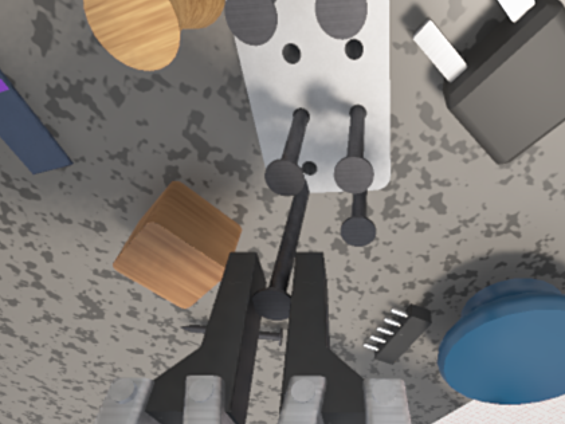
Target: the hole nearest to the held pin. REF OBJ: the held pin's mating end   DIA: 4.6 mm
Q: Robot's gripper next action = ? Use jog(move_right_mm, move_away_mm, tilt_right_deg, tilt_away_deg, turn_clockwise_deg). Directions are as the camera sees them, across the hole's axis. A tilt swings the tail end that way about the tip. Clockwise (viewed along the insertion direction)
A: jog(0.6, 2.3, 1, 0, 0)

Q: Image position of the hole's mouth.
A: [309, 168]

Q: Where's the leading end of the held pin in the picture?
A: [305, 179]

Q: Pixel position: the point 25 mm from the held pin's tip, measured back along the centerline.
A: [293, 226]

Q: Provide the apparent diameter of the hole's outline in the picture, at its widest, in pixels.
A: 16

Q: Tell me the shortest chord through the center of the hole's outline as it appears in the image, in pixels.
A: 14

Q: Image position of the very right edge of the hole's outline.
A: [317, 170]

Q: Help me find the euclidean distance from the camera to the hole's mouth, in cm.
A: 15.6 cm

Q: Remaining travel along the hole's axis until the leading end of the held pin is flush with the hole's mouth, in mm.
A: 11.3 mm

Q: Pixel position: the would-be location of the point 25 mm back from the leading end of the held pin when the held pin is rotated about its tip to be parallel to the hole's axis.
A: [295, 227]

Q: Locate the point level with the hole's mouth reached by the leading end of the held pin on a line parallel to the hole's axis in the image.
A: [309, 161]

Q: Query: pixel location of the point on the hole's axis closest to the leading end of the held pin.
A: [305, 186]
